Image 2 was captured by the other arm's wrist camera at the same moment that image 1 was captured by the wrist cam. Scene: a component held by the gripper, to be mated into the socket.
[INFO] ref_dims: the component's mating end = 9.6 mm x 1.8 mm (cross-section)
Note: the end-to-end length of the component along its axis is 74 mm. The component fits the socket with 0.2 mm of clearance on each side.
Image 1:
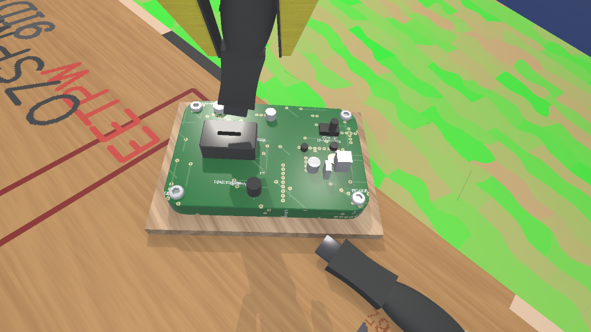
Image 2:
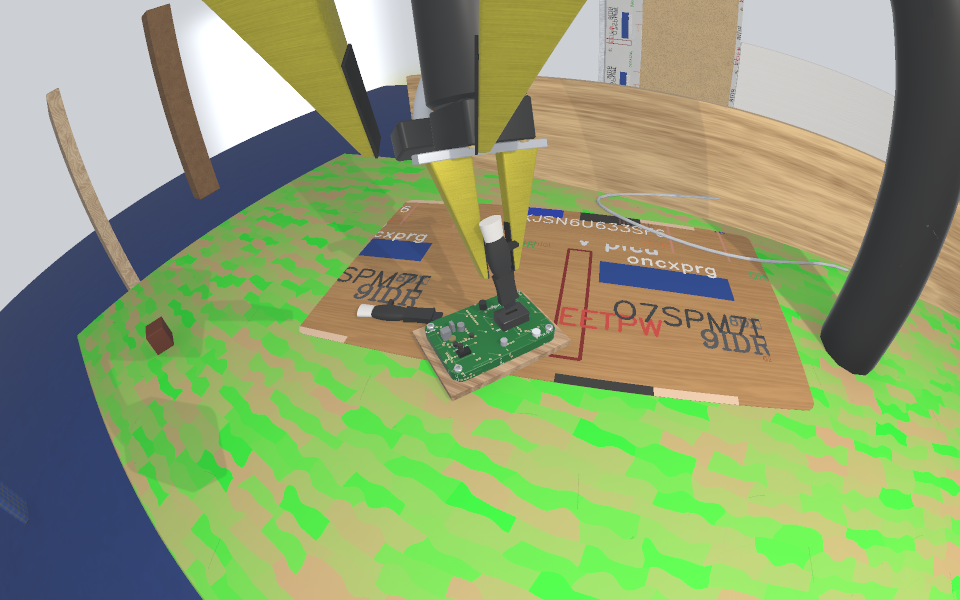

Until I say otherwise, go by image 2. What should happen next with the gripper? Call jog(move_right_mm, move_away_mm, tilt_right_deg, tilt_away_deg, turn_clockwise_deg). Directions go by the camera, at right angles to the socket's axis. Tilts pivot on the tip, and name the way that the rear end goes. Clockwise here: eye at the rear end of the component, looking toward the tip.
jog(0.8, 4.2, 8, 3, 1)
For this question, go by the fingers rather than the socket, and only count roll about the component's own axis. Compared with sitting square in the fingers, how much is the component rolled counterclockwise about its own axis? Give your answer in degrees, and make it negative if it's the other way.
+0.5
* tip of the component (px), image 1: (235, 114)
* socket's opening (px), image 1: (229, 133)
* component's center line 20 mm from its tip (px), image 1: (240, 76)
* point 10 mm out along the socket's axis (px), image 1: (227, 117)
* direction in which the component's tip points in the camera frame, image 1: [-0.25, 0.51, 0.82]
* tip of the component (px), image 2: (510, 306)
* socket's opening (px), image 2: (511, 311)
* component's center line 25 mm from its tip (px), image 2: (504, 280)
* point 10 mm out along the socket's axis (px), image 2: (511, 301)
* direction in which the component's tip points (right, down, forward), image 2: [0.21, 0.71, 0.67]
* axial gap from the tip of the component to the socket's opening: 8.8 mm
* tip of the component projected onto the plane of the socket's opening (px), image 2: (510, 315)
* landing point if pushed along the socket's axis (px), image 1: (236, 128)
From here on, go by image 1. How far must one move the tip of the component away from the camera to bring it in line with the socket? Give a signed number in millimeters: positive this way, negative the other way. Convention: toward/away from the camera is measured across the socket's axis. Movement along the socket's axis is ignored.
-2.6
